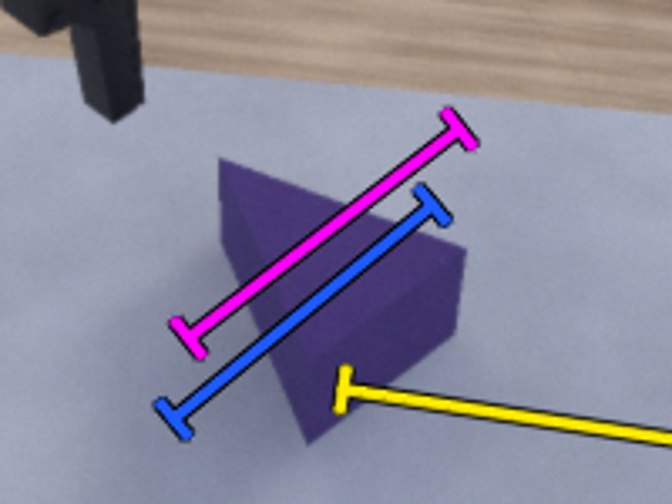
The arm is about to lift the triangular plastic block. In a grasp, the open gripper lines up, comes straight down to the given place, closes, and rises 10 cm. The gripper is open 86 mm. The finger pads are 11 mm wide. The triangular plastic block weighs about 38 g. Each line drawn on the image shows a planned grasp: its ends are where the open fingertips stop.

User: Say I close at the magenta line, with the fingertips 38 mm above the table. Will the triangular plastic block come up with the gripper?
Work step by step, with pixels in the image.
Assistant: Open fingertips: [188, 338] and [459, 129]
Way in: clear.
Between the pads: nothing. They close 8 mm short of it.
Answer: No
